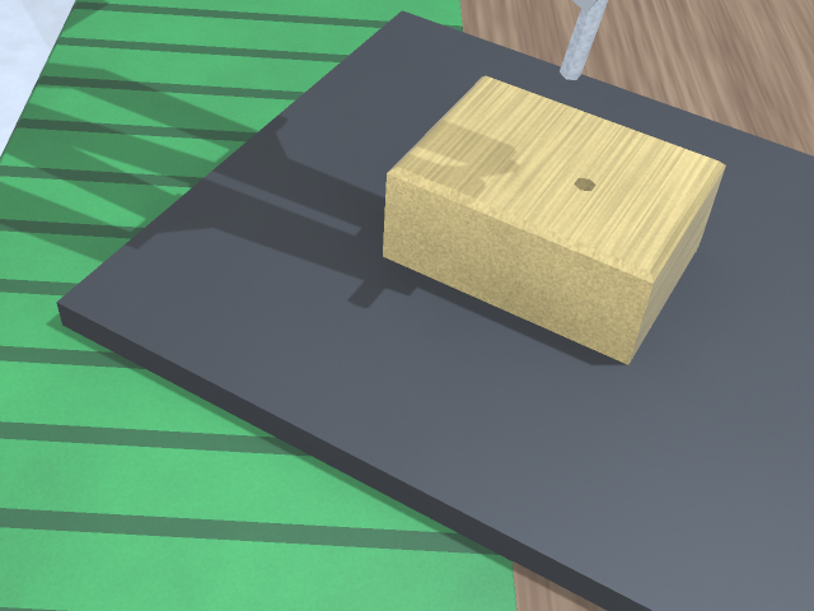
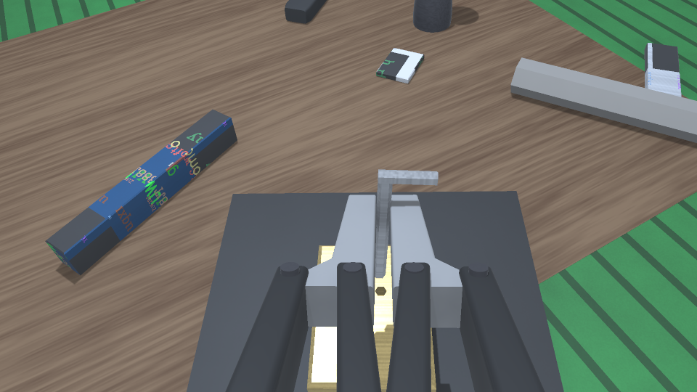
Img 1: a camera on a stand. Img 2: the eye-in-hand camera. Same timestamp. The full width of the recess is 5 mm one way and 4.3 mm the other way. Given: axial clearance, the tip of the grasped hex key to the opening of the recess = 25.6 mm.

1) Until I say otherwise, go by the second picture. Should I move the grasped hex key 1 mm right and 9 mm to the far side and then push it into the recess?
No. Swing the grasped hex key's top 3° left and 9° to the near side, pivoting on its bottom. Then make that move, and slide it straight in.
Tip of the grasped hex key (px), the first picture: (569, 74)
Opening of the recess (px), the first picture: (584, 184)
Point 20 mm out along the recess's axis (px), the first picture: (601, 110)
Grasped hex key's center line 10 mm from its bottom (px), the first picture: (583, 36)
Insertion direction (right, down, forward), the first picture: [-0.05, 0.70, 0.71]
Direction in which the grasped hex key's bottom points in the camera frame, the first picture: [-0.16, 0.60, 0.79]
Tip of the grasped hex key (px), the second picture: (379, 274)
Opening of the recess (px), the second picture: (380, 291)
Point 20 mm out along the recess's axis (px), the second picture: (380, 263)
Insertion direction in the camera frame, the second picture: [0.04, 0.66, 0.75]
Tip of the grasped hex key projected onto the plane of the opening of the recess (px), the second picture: (379, 309)
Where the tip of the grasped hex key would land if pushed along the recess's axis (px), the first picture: (551, 170)
